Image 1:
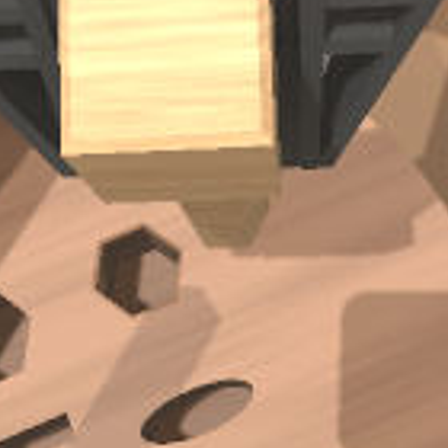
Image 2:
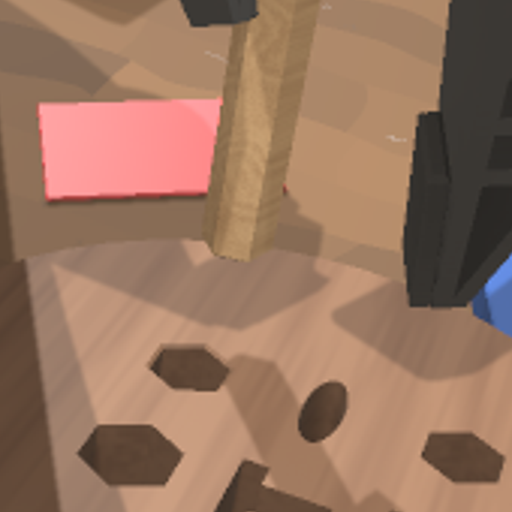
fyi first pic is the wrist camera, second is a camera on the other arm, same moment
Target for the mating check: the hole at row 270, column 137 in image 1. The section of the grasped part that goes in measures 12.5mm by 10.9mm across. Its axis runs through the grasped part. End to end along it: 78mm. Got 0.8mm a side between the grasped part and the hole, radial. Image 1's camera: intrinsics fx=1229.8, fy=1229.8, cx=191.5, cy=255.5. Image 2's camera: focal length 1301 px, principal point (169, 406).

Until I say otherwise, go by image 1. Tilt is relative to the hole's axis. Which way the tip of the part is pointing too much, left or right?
It points too much to the right.
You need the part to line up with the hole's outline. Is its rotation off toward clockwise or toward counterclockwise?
It's off toward clockwise.
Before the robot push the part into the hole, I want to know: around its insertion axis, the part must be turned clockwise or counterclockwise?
Counterclockwise
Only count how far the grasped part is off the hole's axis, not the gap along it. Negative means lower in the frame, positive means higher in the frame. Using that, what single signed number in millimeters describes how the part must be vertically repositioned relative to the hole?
-6.2 mm
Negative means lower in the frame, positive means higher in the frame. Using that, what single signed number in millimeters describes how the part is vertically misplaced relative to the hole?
+6.2 mm
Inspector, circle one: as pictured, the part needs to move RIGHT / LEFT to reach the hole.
Left
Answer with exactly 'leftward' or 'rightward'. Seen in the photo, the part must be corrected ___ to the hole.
leftward
